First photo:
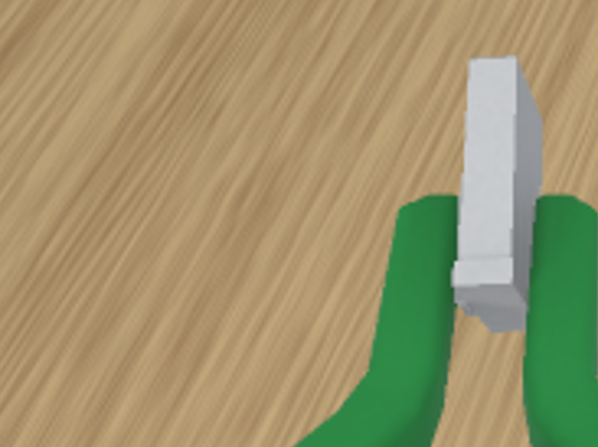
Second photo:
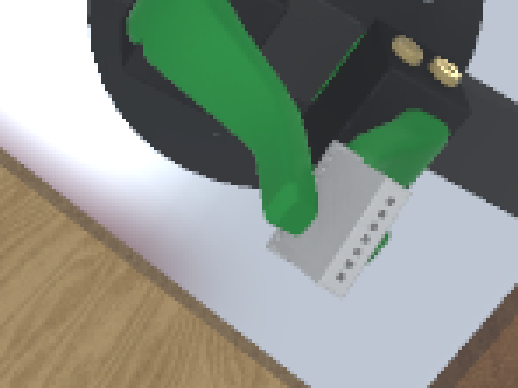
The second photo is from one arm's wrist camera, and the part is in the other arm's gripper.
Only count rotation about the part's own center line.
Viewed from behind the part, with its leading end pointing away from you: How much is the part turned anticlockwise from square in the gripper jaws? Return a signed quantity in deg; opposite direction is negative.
5
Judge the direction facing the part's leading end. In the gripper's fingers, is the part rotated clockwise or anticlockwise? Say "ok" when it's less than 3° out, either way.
clockwise
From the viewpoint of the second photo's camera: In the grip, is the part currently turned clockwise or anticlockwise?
clockwise
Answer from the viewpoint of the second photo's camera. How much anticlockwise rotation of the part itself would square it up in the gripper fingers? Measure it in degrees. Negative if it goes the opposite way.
5
